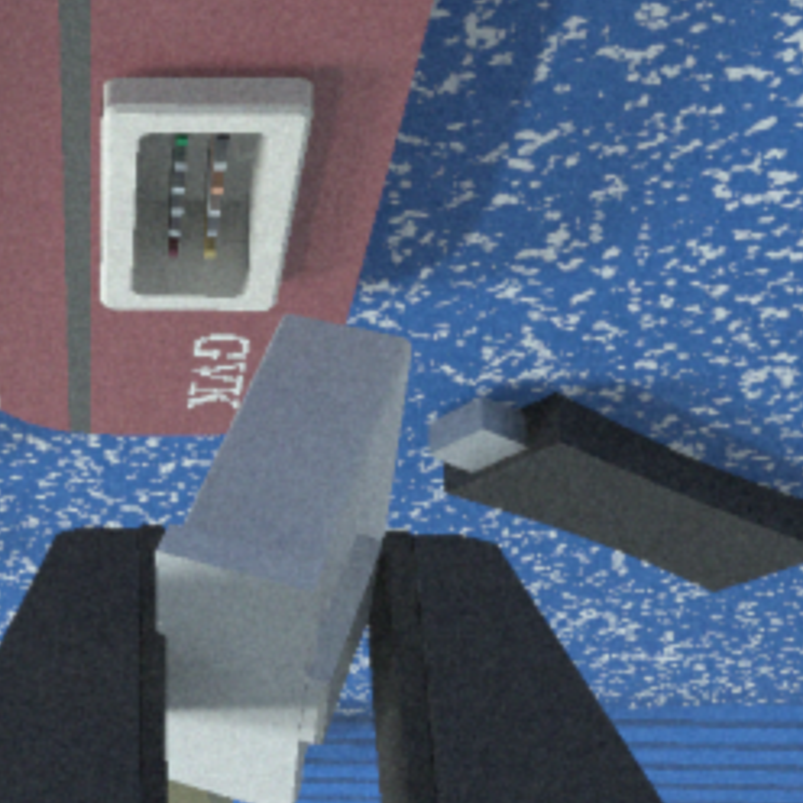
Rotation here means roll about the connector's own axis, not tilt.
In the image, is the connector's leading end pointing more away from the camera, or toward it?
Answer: Away

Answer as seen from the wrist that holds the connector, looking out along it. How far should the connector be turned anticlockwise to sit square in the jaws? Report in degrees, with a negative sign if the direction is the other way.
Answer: -4

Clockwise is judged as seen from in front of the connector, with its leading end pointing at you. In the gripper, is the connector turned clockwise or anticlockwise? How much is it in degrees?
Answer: Clockwise, 4°

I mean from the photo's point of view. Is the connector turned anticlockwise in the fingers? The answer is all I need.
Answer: Yes
